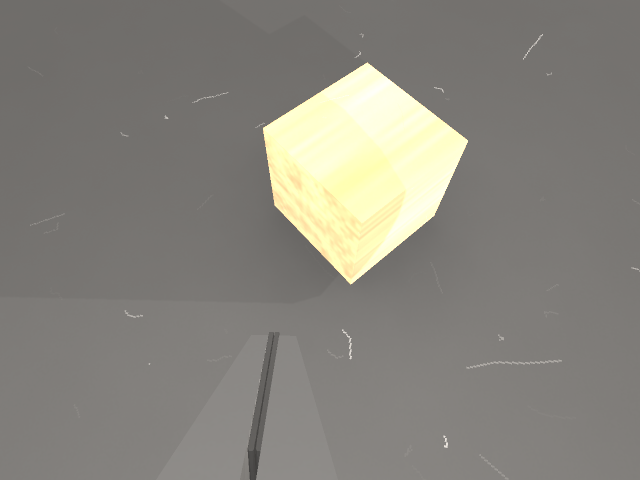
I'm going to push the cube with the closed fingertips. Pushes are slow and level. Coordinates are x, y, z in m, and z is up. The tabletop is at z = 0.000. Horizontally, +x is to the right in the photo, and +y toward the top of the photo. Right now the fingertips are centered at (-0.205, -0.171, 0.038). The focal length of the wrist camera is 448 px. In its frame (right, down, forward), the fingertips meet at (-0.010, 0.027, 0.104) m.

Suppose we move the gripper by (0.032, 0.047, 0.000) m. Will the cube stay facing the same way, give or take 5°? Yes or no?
No
